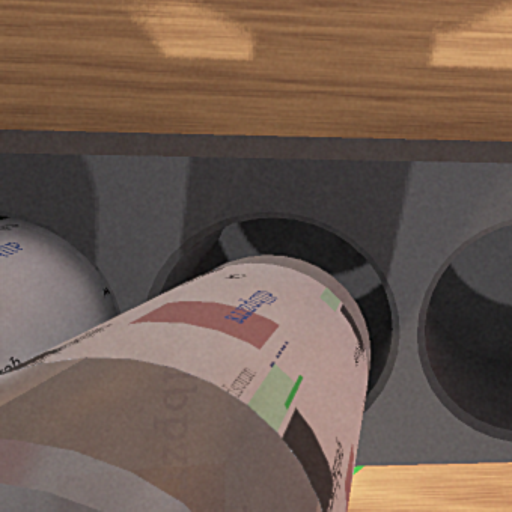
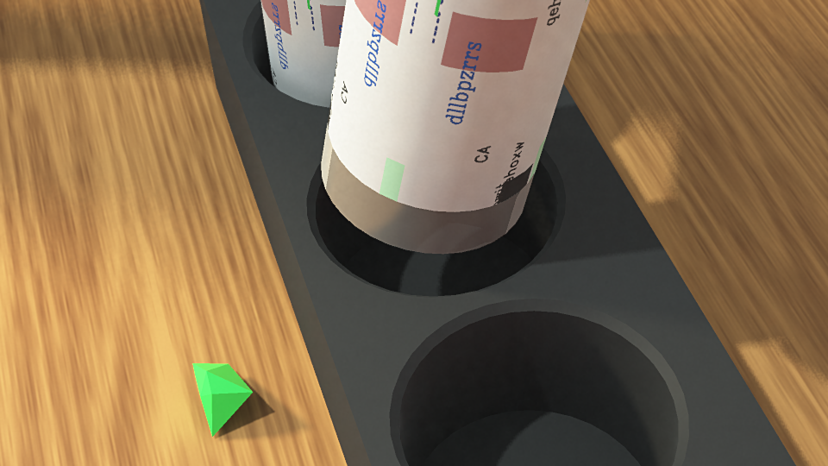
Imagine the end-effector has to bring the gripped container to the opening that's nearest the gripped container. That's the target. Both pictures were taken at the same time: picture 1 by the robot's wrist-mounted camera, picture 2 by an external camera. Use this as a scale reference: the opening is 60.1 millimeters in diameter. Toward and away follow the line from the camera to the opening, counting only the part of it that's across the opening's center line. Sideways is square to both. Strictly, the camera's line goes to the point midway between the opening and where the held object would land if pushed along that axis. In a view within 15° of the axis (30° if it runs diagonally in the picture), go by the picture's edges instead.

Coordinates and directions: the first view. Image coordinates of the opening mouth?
[273, 333]
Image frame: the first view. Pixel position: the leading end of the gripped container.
[266, 357]
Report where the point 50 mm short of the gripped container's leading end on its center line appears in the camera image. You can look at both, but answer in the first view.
[198, 448]
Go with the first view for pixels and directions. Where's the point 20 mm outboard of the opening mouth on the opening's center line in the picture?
[250, 374]
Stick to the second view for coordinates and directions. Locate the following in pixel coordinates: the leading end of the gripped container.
[423, 181]
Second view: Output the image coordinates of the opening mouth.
[435, 197]
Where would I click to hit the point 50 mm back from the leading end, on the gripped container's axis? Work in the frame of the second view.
[461, 20]
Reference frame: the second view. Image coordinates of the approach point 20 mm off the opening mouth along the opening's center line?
[433, 138]
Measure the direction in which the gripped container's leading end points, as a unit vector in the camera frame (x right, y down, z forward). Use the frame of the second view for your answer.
[-0.16, 0.67, 0.72]
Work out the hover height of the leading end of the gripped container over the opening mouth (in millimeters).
7 mm
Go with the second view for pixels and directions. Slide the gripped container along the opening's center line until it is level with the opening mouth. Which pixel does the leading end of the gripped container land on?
[424, 200]
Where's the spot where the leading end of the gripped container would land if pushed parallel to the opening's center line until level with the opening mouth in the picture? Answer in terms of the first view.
[273, 345]
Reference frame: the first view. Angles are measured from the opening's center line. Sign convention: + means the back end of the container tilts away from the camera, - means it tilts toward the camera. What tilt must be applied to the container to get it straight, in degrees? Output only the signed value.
+11.0
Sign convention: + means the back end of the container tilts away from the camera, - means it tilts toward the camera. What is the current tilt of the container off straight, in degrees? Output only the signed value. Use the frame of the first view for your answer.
-11.0
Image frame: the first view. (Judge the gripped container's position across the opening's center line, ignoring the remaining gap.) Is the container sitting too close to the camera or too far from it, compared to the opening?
Too far
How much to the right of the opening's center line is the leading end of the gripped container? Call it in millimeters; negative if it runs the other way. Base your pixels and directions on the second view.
-3
